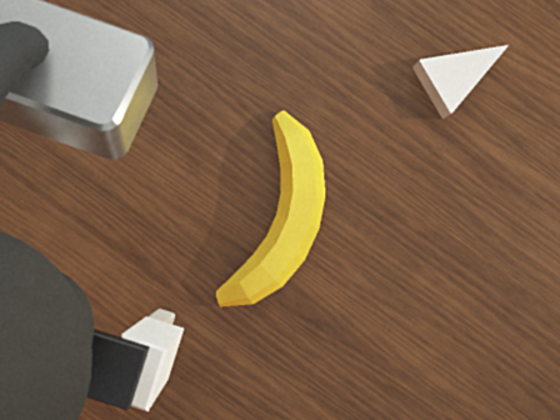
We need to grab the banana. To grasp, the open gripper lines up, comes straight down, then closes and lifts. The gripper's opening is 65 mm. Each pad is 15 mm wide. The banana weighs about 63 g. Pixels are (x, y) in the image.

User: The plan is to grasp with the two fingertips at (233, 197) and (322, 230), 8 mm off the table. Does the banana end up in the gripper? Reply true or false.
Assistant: true
